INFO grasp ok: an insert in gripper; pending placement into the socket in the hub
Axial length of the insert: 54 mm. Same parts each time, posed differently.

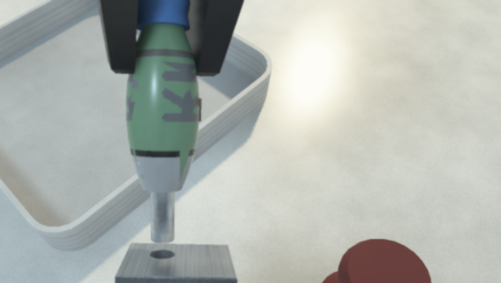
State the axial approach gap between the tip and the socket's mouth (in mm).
2.9 mm

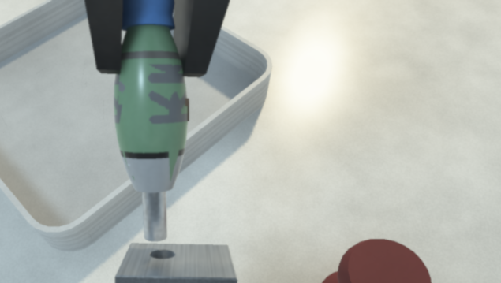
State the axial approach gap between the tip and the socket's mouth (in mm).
2.8 mm

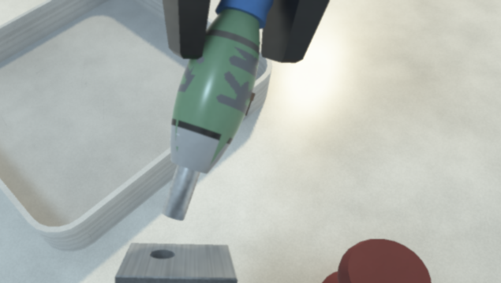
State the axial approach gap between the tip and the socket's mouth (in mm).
7.0 mm

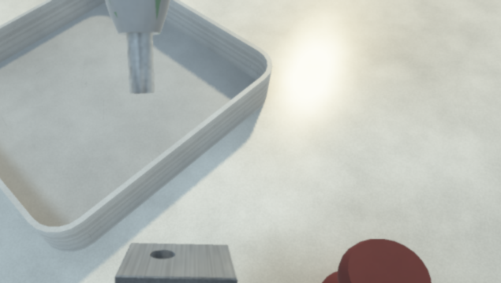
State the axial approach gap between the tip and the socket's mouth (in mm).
29.5 mm

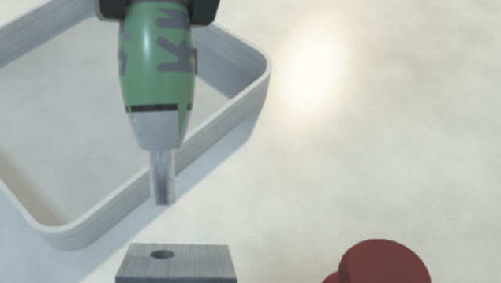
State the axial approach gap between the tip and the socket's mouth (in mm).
10.3 mm

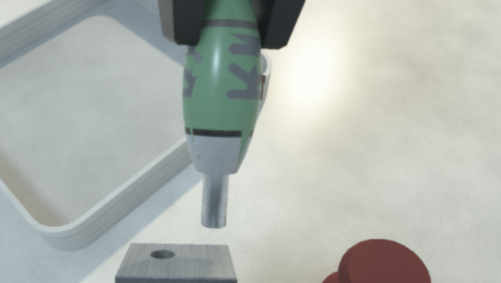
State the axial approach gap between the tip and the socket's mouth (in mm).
6.7 mm

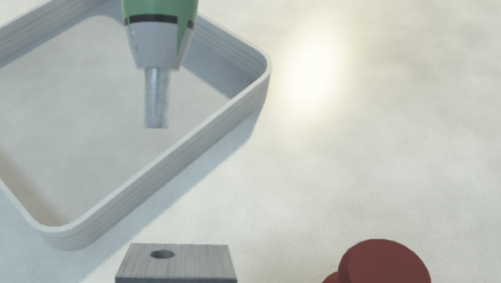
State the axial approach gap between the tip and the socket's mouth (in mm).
23.5 mm

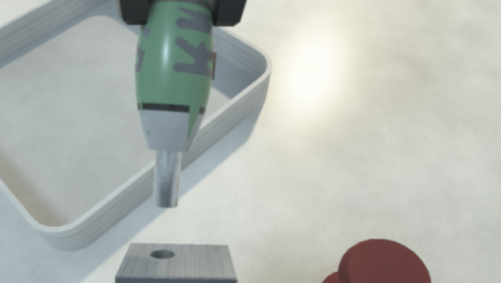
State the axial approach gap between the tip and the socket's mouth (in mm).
10.2 mm
